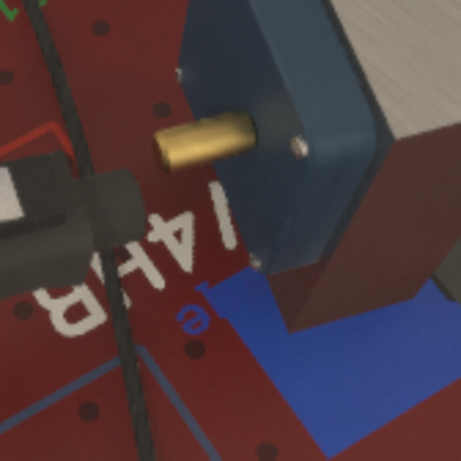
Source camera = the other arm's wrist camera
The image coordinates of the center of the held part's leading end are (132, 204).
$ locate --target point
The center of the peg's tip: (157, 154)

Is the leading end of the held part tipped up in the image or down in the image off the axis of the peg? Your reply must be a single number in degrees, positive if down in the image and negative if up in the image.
2

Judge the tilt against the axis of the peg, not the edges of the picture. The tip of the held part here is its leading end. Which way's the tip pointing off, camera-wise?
Away from the camera.

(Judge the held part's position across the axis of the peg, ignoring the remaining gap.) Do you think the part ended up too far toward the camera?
No

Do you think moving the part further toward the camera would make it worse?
No

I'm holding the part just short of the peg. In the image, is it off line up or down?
down

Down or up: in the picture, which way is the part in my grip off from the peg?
down

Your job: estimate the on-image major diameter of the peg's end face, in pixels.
34 px

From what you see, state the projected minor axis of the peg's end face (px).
8 px

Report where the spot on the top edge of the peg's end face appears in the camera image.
(153, 137)

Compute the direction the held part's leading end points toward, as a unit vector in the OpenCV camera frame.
[0.95, -0.25, 0.21]

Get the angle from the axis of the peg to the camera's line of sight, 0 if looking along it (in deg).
76°

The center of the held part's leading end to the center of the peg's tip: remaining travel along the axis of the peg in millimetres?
7 mm

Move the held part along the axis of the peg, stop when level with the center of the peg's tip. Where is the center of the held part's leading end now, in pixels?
(157, 197)
